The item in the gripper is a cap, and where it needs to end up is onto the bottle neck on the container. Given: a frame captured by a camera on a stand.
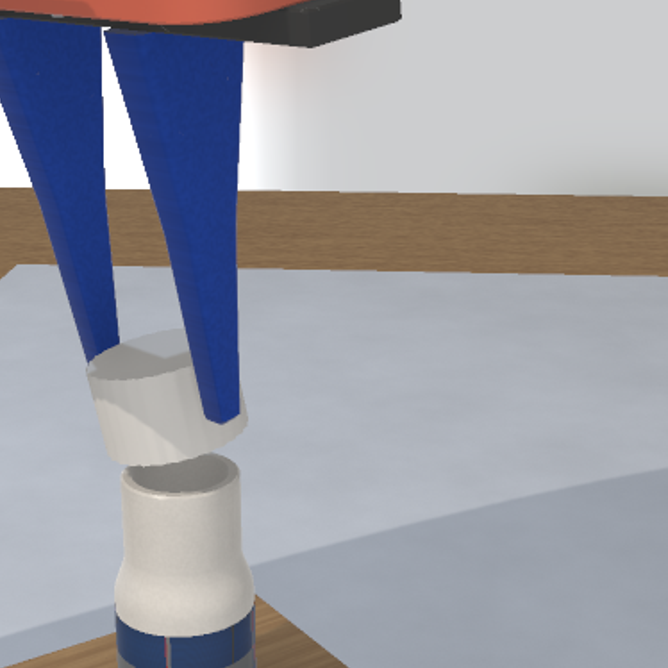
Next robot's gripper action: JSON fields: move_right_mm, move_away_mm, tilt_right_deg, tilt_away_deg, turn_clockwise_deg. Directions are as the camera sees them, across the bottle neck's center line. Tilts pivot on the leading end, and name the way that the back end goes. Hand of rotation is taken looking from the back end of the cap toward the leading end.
{"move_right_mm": 0.2, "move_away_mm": 0.2, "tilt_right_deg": 11, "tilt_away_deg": -1, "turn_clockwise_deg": 0}
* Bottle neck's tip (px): (180, 472)
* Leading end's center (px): (178, 434)
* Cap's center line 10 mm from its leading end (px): (167, 392)
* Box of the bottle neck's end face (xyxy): [122, 449, 237, 496]
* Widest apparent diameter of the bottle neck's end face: 115 px
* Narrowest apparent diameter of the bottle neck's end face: 46 px
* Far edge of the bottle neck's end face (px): (179, 449)
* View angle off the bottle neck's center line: 66.4°
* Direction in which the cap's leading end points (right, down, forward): [0.19, 0.94, 0.30]
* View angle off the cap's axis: 69.5°
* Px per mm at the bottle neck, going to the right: 4.5
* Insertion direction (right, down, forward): [0.00, 0.95, 0.30]
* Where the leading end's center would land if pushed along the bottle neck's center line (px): (179, 472)
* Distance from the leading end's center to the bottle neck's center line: 0.3 mm
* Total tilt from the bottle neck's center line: 11.0°
